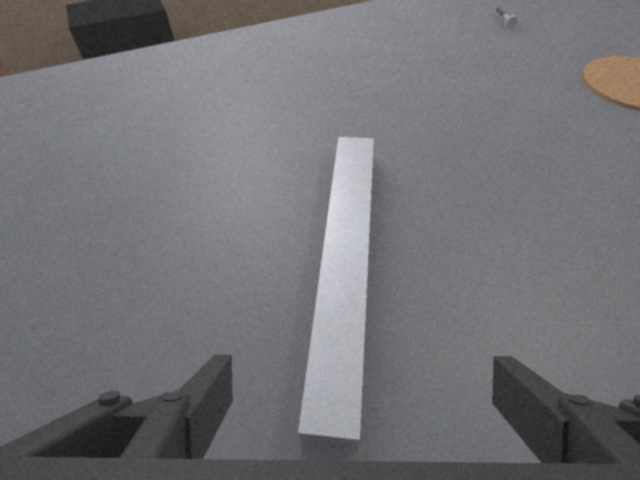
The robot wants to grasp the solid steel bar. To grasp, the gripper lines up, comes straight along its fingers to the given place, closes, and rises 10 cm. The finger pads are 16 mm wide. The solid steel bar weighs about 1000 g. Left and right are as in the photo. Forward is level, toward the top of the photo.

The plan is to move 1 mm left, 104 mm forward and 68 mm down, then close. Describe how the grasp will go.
The fingers miss it, and close on air.

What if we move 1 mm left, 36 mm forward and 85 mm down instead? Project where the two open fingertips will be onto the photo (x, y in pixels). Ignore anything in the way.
(268, 375) and (424, 376)

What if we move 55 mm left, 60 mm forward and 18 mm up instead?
(103, 208) and (318, 207)
